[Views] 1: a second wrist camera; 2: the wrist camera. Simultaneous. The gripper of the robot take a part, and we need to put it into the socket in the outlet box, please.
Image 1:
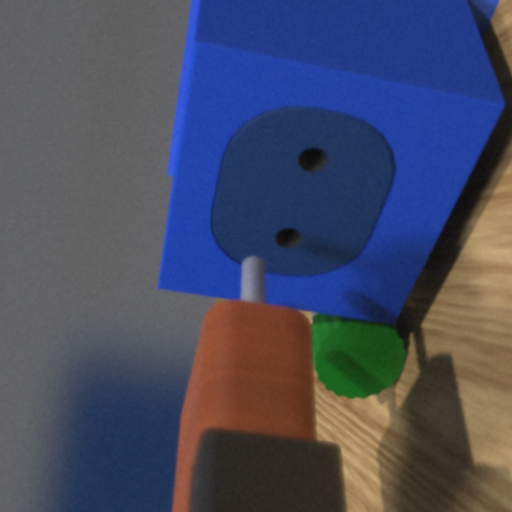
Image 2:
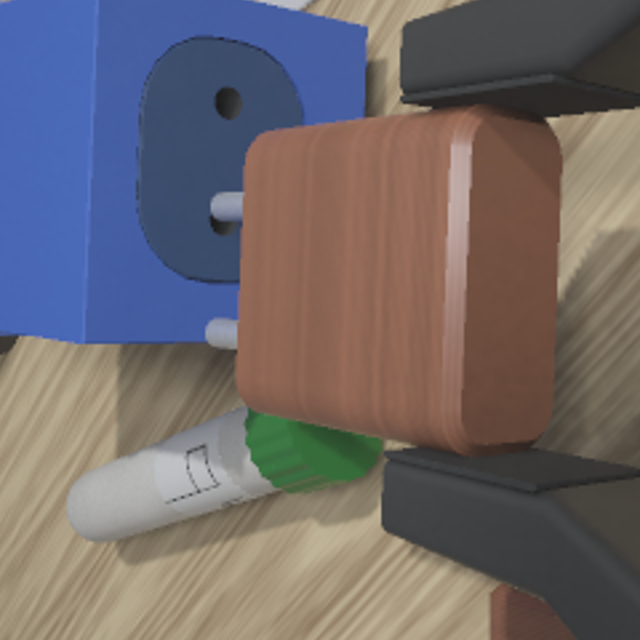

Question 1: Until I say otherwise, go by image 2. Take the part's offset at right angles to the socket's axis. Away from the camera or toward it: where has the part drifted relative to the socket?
Toward it

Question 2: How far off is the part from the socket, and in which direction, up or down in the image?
16.9 mm down
